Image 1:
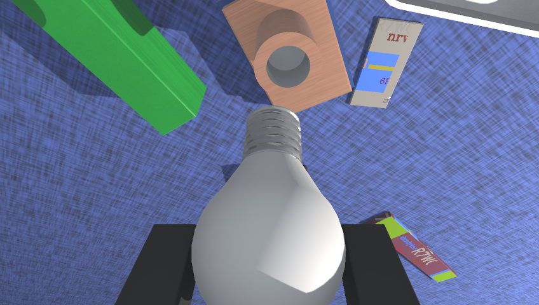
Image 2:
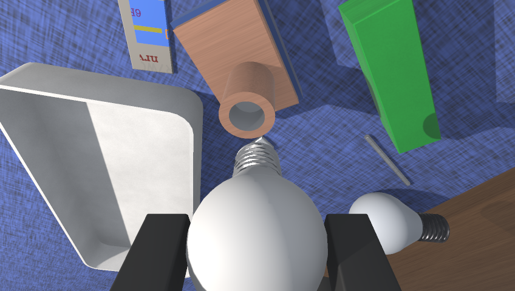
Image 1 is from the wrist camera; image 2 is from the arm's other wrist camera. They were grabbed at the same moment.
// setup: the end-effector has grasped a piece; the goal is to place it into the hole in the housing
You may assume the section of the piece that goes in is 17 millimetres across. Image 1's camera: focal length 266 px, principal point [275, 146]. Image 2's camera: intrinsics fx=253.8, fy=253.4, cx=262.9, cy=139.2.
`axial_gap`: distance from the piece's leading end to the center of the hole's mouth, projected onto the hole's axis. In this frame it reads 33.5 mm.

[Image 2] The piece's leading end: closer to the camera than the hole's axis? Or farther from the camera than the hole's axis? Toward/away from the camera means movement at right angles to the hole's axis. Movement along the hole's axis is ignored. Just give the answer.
Closer
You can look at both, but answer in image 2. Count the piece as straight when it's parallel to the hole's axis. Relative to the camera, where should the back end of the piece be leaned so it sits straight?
Away from the camera
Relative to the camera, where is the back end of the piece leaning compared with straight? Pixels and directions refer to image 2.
Toward the camera
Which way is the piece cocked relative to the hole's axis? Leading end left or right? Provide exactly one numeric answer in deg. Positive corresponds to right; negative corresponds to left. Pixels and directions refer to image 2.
-1
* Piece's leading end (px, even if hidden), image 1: [273, 123]
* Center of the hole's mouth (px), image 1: [288, 67]
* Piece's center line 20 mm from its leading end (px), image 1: [271, 179]
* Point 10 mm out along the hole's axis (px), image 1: [289, 79]
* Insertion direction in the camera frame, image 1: [-0.03, -0.64, 0.77]
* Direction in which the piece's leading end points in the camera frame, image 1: [0.02, -0.80, 0.60]
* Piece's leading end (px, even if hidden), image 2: [257, 160]
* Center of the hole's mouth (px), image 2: [246, 116]
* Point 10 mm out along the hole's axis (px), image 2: [245, 129]
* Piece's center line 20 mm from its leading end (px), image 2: [257, 195]
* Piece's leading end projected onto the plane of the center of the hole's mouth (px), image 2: [260, 111]
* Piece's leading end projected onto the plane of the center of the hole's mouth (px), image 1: [271, 76]
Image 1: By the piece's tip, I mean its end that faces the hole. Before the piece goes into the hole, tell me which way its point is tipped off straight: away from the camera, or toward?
Toward
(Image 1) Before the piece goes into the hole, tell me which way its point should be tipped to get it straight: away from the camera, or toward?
Away
